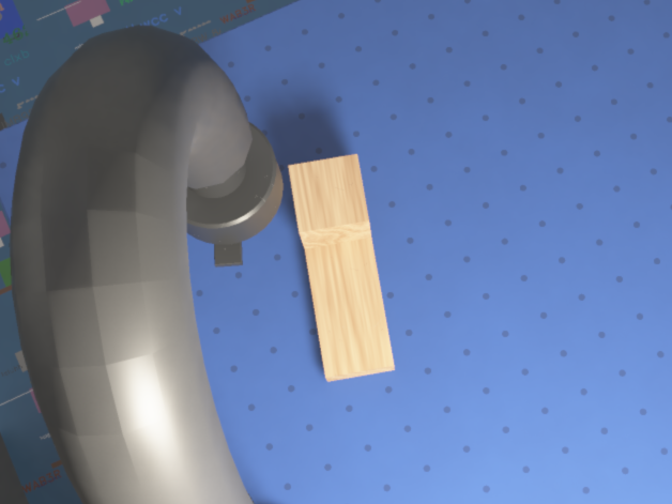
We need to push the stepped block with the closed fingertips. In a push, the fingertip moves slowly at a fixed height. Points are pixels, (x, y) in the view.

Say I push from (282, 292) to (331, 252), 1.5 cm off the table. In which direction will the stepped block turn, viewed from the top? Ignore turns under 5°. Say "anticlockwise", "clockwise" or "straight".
straight
